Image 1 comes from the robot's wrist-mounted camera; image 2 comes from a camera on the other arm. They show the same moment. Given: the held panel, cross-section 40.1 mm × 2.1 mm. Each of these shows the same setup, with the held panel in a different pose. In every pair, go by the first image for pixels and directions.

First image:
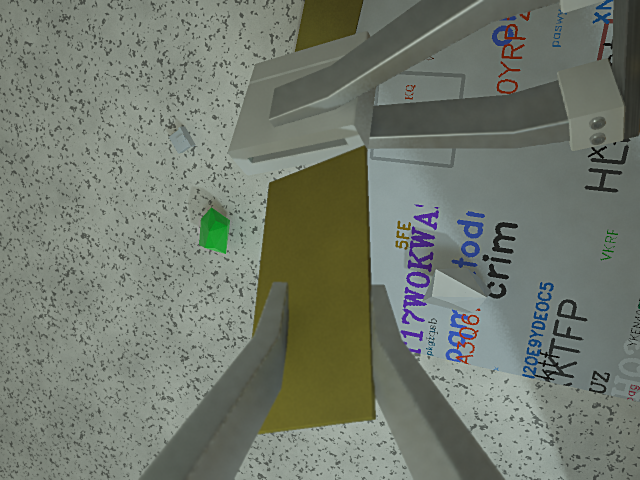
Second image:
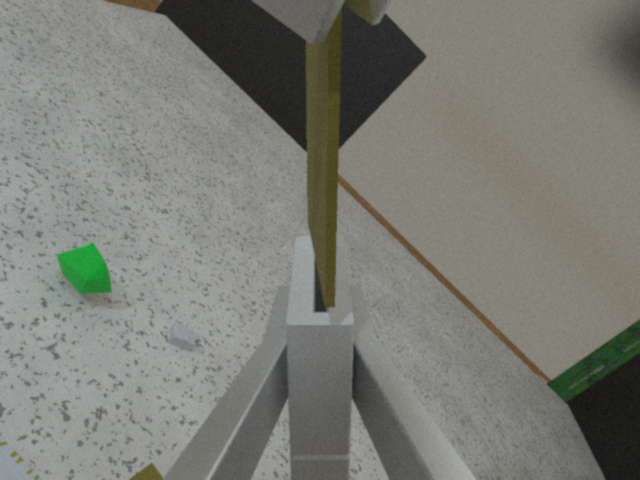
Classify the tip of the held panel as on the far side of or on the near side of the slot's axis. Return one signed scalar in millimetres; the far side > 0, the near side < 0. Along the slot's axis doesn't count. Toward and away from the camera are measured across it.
-5
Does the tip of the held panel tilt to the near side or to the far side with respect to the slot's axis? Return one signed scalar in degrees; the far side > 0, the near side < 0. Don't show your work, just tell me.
4
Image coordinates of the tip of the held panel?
(315, 166)

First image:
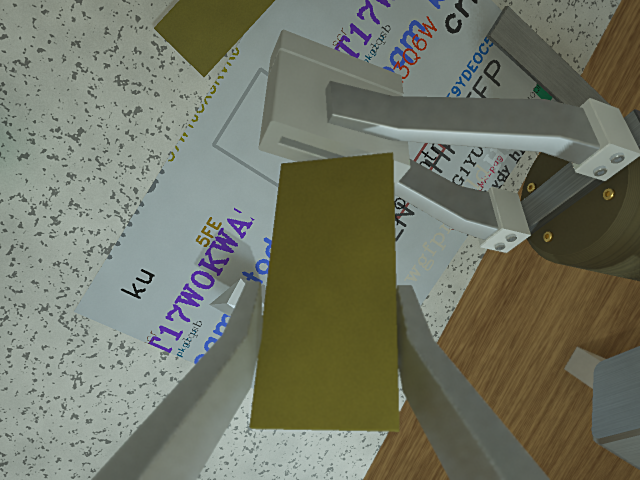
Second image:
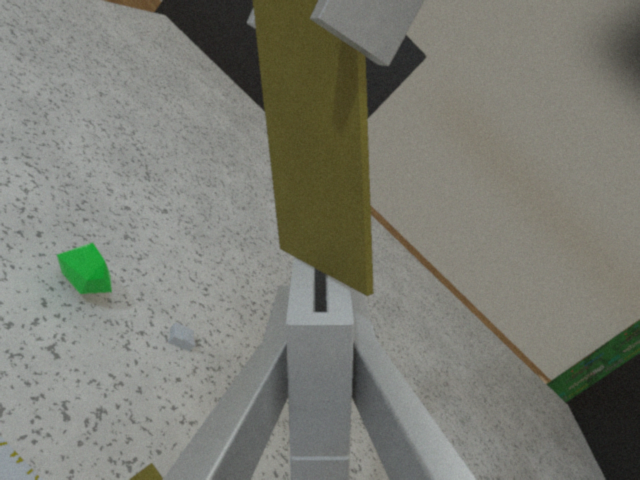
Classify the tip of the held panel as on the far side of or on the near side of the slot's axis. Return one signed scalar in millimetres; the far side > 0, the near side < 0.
0
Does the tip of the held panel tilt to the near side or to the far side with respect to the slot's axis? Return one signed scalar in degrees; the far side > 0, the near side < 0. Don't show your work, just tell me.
-4
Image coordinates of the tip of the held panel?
(336, 159)

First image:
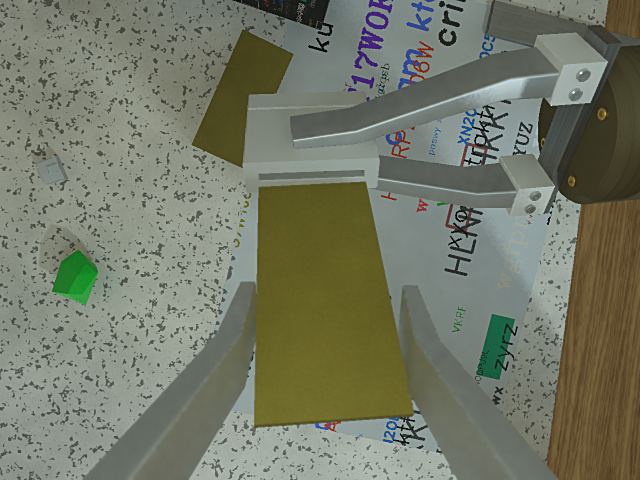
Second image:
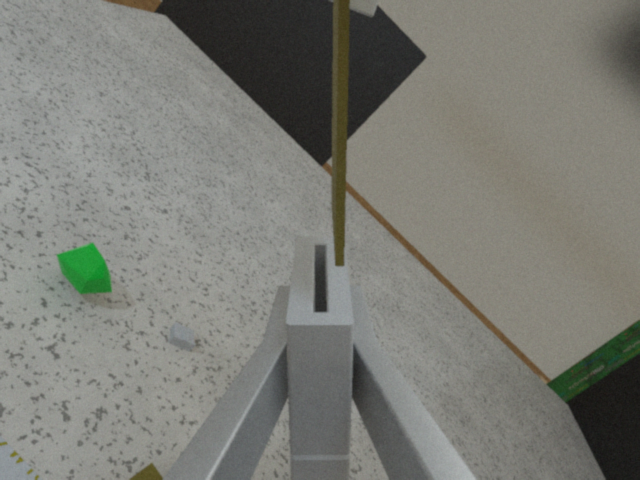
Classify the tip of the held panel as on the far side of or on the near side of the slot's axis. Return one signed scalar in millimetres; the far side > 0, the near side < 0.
-4
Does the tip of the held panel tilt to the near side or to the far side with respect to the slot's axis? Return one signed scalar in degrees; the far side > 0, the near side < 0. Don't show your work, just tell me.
0
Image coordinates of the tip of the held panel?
(312, 185)

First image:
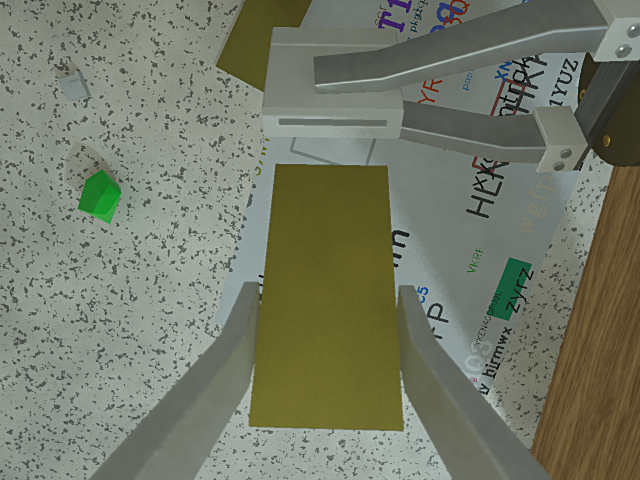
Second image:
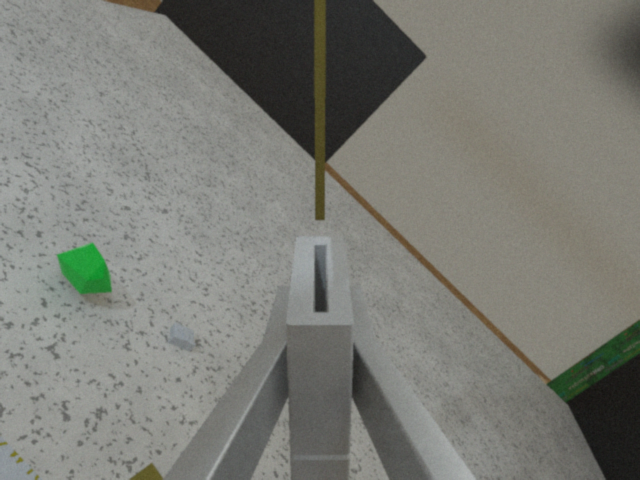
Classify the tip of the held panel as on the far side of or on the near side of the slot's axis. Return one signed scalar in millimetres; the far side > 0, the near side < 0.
0
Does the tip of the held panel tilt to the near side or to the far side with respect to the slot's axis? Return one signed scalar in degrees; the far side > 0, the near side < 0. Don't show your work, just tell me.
0
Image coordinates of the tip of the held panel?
(331, 166)

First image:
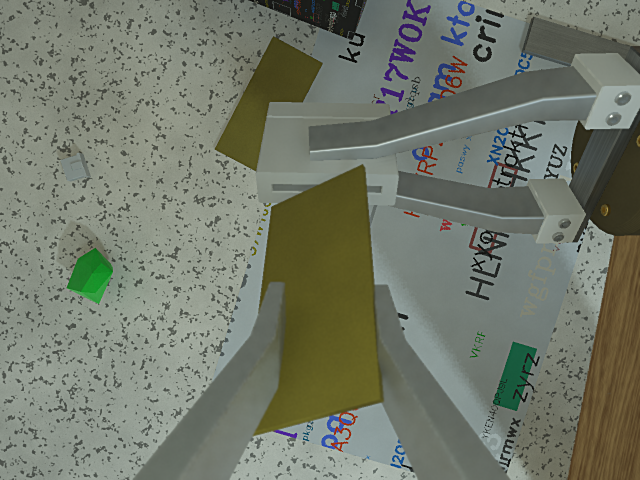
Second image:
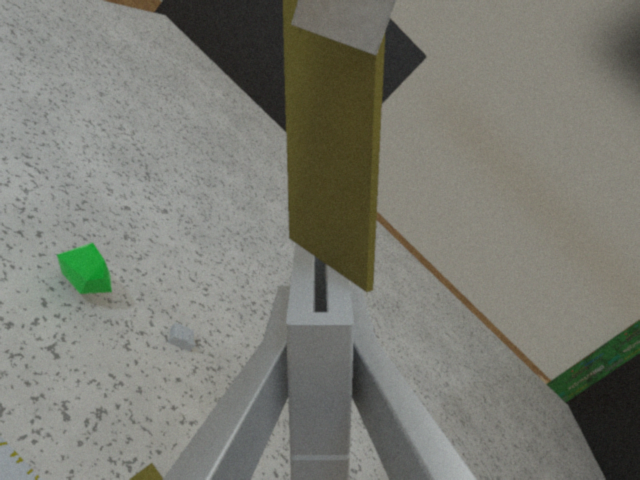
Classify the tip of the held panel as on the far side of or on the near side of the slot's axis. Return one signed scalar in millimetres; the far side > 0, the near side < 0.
-2
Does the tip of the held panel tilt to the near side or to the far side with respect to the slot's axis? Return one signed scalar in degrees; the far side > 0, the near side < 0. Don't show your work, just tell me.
0
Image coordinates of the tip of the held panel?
(316, 187)

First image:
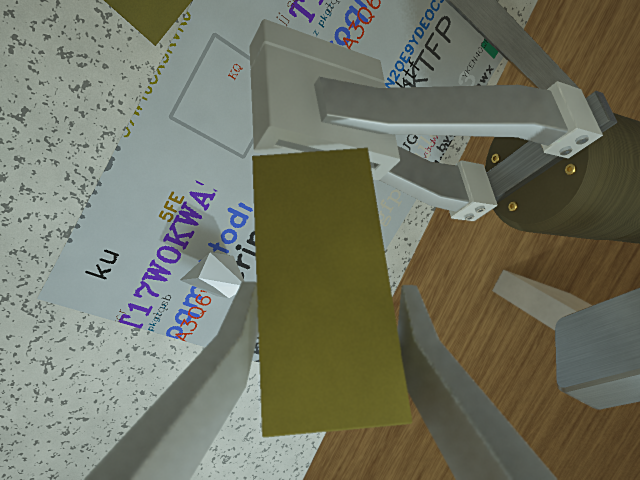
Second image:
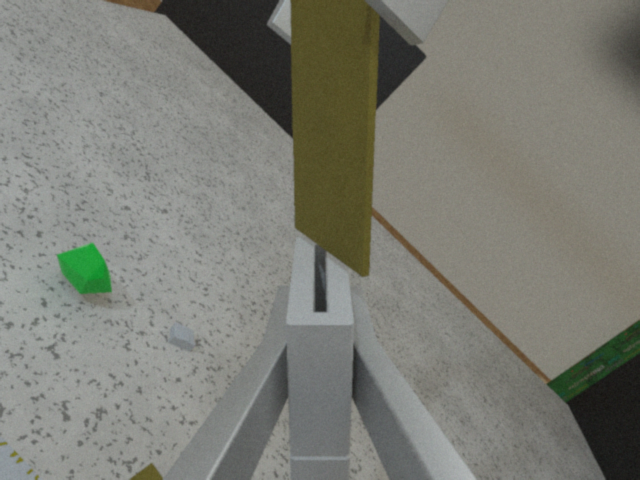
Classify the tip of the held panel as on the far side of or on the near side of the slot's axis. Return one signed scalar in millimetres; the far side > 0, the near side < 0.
-7
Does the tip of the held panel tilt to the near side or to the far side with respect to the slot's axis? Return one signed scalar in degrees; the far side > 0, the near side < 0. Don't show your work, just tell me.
0
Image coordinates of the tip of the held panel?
(310, 153)
